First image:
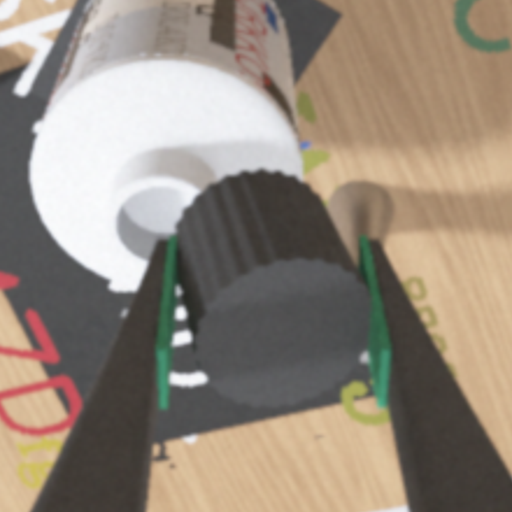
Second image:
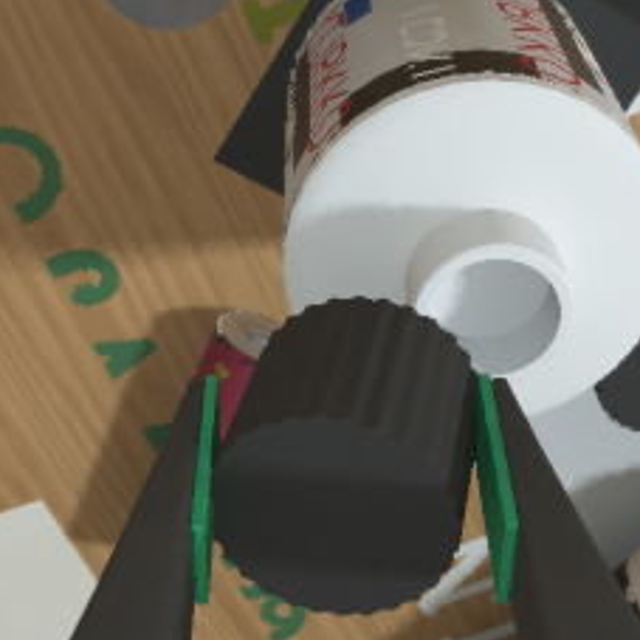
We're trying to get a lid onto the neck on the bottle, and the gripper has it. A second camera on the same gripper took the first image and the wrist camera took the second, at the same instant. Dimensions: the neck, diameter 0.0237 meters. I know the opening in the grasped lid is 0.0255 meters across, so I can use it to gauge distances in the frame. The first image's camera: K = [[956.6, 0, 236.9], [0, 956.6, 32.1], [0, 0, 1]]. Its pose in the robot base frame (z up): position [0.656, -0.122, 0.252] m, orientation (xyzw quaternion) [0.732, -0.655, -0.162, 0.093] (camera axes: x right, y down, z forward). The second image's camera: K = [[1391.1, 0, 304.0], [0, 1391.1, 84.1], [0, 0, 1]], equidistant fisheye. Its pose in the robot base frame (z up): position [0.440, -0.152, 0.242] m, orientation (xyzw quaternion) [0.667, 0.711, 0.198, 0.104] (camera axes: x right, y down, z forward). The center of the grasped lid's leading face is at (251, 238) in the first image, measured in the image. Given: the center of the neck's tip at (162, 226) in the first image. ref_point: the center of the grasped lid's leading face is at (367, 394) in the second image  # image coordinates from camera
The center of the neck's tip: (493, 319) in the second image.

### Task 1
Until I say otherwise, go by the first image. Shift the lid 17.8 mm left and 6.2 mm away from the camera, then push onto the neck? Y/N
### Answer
No. Swing the lid's tail end 11 deg left, pivoting on its leading end. Then make that move, and push it straight on.
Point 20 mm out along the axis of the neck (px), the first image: (154, 290)
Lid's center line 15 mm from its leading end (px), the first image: (269, 287)
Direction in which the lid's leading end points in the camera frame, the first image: [-0.20, -0.40, 0.90]
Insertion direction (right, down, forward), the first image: [0.00, -0.41, 0.91]
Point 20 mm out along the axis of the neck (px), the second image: (511, 398)
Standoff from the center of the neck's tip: 11.1 mm
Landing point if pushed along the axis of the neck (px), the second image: (364, 351)
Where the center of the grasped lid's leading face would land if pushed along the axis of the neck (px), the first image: (250, 204)
